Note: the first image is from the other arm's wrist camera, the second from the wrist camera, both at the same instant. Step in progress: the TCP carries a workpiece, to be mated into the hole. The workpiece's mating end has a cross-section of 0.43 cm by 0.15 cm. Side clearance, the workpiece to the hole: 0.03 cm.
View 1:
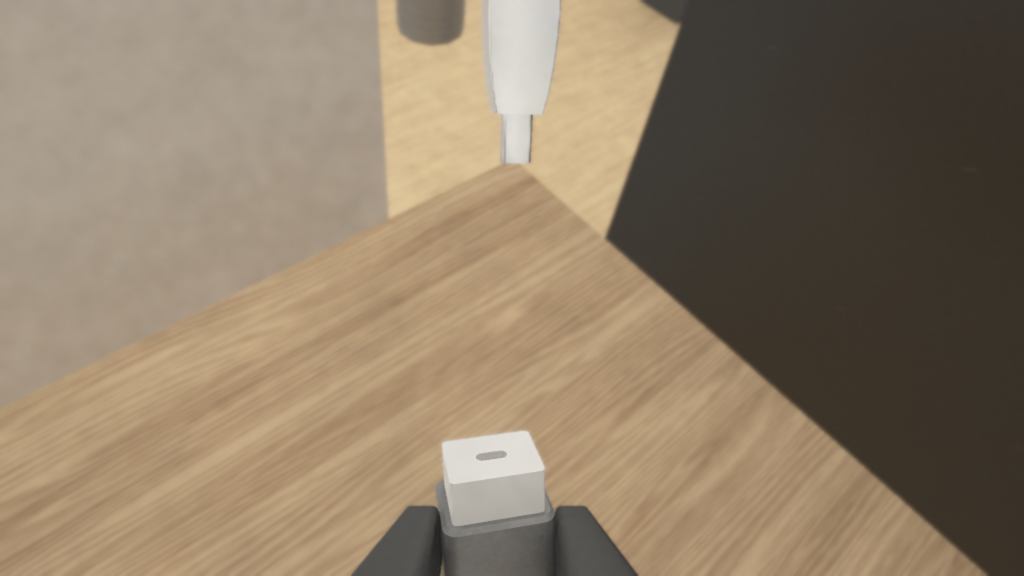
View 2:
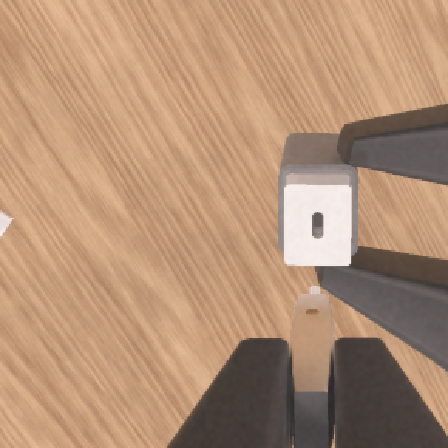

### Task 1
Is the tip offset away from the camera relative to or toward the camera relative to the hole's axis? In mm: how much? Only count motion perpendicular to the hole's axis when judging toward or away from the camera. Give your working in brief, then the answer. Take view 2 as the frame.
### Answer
View 2: tip at (315, 301), hole at (317, 225)
View 1: tip at (515, 162), hole at (491, 455)
Let g be the gap along the axis, d the offset away from view 2's camera, and s the offset to the right in view 2
s ≈ 0.1 mm
In view 2 it looks 9.4 mm out along the axis: 0.31 g + 0.95 d = 9.4
In view 1 it looks 37.3 mm out along the axis: 0.84 g - 0.07 d - 0.54 s = 37.3
Solving: g = 44.1 mm, d = -4.5 mm
Final answer: Toward, 4.5 mm
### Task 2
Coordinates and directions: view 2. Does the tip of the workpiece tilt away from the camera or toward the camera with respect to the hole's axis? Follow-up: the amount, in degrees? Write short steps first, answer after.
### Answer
If it were straight, the workpiece would be seen about 22° from end-on
It's seen about 19° from end-on
Its rear end leans 22 - 19 = 3° toward the camera, so its tip points away from the camera
Final answer: Away, 3°
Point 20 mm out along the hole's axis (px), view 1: (486, 335)
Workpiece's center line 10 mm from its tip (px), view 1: (518, 83)
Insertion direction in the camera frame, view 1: [0.03, 0.95, 0.32]
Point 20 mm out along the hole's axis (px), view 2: (315, 267)
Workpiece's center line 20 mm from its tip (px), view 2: (313, 365)
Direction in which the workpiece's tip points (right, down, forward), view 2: [0.03, -0.03, 1.00]
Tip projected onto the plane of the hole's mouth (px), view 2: (319, 198)
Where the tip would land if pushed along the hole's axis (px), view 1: (521, 452)
